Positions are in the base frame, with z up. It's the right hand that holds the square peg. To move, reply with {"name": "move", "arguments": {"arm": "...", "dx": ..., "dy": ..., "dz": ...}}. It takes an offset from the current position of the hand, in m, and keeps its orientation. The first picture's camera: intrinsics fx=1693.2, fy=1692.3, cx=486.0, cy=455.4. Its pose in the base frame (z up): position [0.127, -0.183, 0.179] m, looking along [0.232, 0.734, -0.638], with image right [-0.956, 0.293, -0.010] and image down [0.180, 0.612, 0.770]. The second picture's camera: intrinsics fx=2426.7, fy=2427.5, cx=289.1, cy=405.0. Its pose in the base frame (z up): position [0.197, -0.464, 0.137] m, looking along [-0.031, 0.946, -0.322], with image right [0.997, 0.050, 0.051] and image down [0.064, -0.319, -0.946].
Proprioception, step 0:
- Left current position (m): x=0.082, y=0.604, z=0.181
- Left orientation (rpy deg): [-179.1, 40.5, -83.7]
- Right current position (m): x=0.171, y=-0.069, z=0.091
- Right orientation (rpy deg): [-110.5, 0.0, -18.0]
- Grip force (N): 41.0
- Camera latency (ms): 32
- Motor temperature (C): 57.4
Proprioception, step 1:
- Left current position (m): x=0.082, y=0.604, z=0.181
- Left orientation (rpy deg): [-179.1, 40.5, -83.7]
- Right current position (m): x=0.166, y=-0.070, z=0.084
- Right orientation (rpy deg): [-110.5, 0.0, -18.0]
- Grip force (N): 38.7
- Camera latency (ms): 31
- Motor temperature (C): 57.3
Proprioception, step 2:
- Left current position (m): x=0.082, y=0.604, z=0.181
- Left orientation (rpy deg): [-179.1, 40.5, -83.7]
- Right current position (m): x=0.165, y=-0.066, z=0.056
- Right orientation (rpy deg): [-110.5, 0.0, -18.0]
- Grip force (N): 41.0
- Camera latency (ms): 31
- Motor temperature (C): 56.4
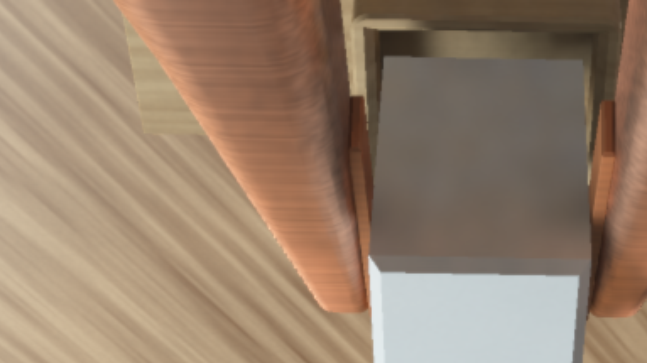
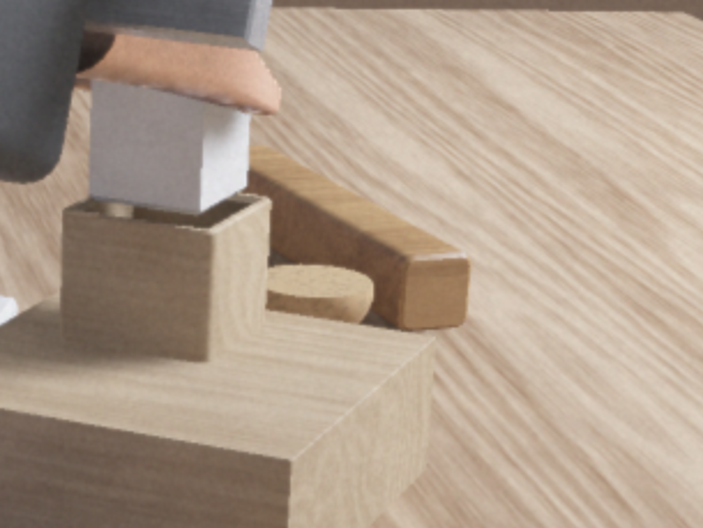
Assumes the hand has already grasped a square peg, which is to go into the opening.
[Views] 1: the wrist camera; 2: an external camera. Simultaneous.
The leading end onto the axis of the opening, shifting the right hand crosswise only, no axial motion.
{"name": "move", "arguments": {"arm": "right", "dx": 0.000, "dy": 0.001, "dz": 0.000}}
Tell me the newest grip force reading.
41.0 N
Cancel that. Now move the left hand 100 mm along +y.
{"name": "move", "arguments": {"arm": "left", "dx": 0.000, "dy": 0.100, "dz": 0.000}}
